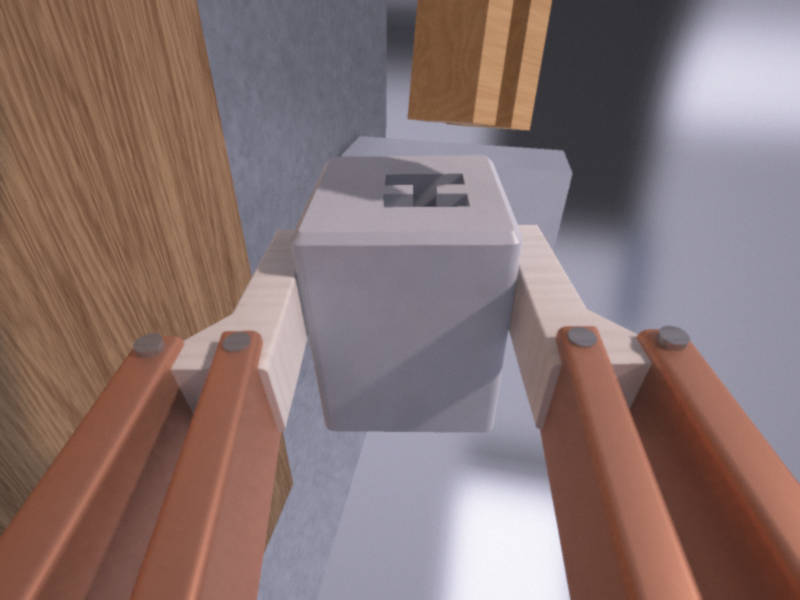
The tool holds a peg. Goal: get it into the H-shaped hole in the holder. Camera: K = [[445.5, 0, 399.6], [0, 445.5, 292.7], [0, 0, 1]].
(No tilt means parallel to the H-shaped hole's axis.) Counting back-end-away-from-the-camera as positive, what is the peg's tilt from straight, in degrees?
17 degrees
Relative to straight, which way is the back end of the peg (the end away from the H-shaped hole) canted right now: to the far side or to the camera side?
Far side
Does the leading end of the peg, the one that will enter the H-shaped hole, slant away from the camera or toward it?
toward
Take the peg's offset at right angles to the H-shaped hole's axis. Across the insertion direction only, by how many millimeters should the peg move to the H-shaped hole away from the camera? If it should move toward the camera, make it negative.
-2.9 mm
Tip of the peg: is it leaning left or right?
Left.
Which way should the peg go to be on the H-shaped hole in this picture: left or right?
left
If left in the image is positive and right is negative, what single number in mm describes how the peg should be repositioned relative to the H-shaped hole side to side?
+9.2 mm
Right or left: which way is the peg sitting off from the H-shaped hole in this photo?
right
